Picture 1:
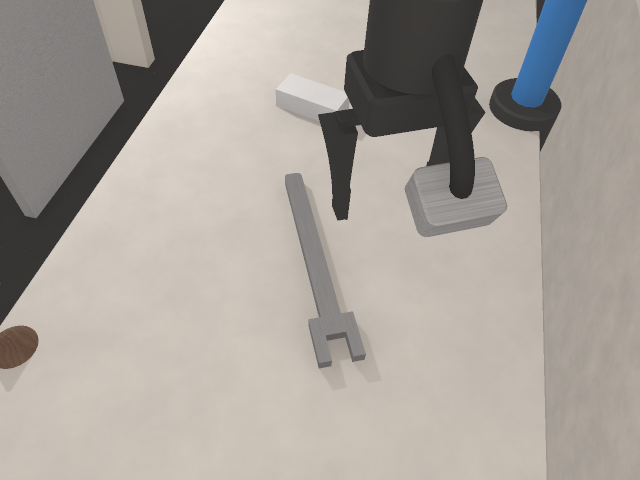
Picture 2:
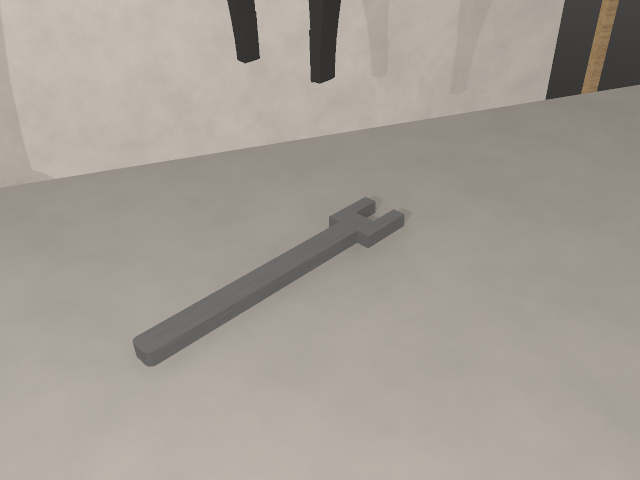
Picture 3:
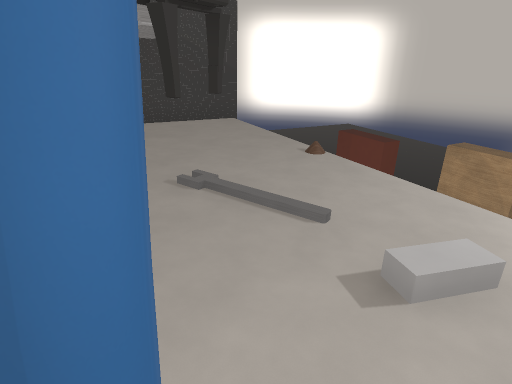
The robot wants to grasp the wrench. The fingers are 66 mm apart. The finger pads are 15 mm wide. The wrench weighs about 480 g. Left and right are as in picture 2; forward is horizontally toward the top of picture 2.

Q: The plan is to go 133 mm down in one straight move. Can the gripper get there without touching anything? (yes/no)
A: no
